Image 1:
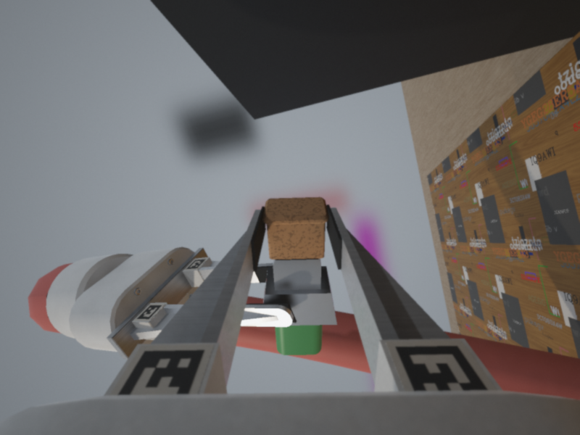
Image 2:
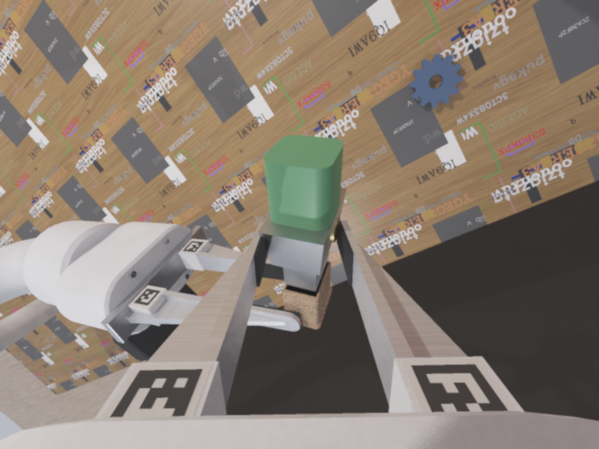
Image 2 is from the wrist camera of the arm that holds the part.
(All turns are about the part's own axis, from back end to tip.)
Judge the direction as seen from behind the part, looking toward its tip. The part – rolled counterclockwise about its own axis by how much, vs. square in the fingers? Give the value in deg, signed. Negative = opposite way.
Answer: -19
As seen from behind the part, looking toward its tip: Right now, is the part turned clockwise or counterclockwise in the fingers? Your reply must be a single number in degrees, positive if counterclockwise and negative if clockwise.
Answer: -19
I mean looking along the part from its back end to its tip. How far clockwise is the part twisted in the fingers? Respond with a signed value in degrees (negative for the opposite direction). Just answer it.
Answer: +19
